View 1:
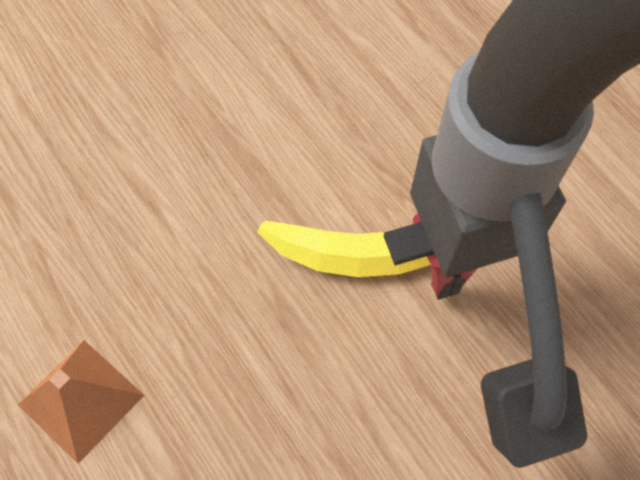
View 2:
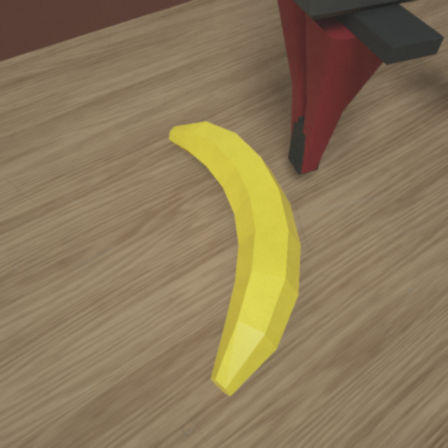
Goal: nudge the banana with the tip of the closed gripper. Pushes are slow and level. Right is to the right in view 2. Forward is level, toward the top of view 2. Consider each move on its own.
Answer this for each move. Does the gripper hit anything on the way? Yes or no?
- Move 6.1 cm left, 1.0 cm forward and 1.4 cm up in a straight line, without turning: Yes
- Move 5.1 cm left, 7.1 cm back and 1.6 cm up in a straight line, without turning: Yes
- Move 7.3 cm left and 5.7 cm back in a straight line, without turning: Yes
